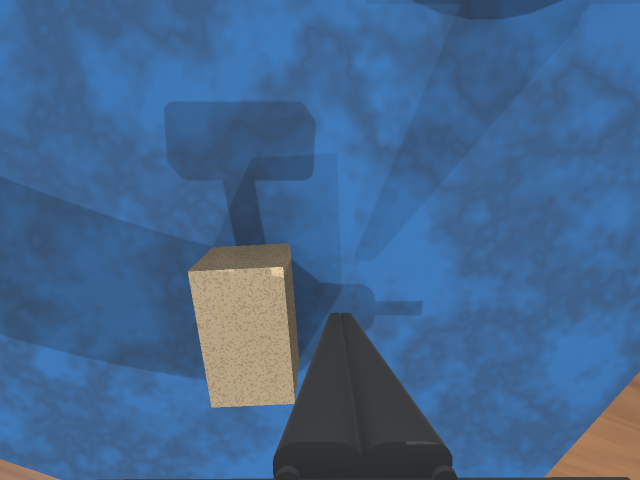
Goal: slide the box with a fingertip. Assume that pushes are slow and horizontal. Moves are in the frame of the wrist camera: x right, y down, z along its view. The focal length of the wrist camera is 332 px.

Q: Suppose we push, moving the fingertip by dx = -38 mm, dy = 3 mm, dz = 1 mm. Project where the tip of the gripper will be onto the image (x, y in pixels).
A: [262, 321]

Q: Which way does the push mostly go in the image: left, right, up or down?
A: left

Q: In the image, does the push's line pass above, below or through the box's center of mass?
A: Through it

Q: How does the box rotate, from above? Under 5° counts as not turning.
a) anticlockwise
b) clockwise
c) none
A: c
